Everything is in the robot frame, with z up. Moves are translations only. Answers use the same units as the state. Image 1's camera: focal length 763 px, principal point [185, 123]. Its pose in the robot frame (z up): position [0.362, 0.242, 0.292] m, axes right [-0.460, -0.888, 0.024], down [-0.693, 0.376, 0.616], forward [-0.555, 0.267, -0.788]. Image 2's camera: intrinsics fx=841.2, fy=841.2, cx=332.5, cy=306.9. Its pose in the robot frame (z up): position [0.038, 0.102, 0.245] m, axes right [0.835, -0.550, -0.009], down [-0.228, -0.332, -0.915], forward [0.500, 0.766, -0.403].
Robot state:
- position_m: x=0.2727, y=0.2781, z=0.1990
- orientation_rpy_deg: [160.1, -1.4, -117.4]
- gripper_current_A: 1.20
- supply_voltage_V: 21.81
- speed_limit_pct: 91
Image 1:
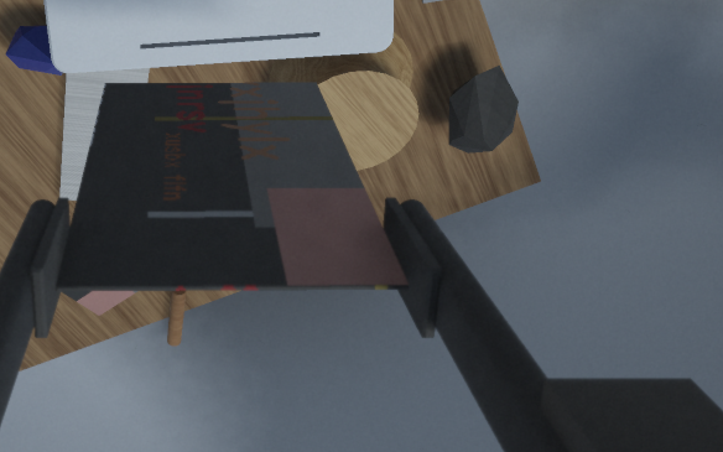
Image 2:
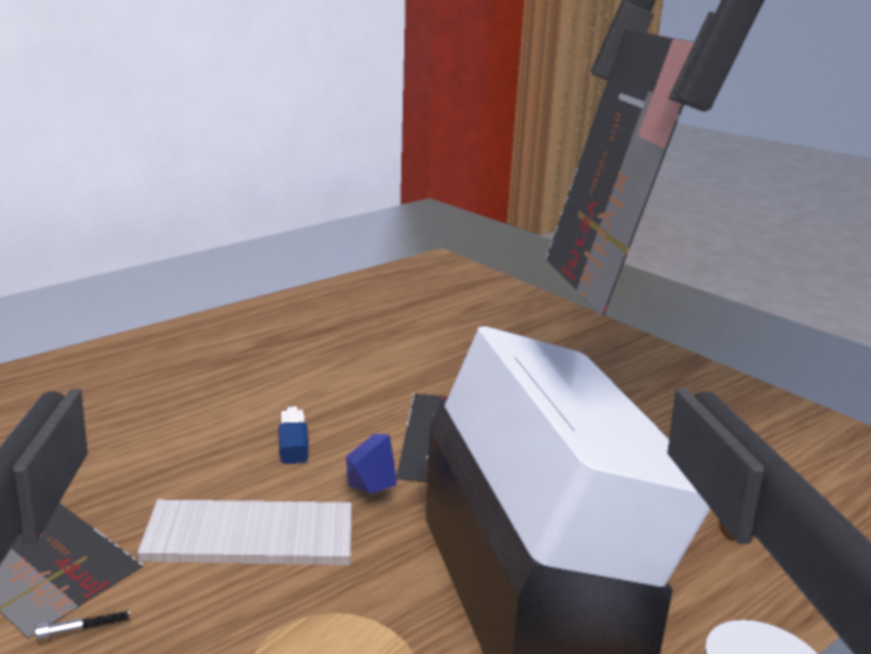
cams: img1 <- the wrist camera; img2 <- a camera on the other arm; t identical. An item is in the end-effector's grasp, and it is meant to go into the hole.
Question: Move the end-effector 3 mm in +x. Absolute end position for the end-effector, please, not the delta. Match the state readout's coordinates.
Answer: x=0.2757, y=0.2781, z=0.1990
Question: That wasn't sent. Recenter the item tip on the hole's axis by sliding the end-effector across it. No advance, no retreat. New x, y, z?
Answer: x=0.2722, y=0.2705, z=0.1981
